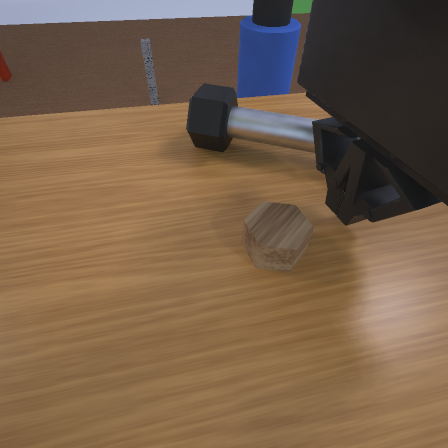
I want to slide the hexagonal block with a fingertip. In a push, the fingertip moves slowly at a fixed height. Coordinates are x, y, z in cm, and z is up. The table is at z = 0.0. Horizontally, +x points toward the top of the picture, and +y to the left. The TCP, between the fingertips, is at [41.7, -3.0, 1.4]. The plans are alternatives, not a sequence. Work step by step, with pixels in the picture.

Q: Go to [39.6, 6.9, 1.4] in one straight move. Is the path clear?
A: Path of the gripper's tip: [350, 209] to [188, 233]
Height above the table: 1.4 cm to 1.4 cm
After 2.4 cm, a finger hits the hexagonal block at [307, 231].
Answer: No.

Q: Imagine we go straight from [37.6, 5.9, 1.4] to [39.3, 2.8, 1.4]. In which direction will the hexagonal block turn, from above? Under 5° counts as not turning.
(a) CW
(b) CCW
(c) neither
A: Center of mass: [275, 235]
Path: [204, 263] to [260, 238]
The line of the push goes through the center of mass.
That leaves almost no lever to turn it.
Answer: c

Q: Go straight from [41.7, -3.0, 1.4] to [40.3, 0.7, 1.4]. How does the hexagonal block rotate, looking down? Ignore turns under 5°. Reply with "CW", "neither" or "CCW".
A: Center of mass: [275, 235]
Path: [350, 209] to [295, 226]
The line of the push goes through the center of mass.
That leaves almost no lever to turn it.
Answer: neither
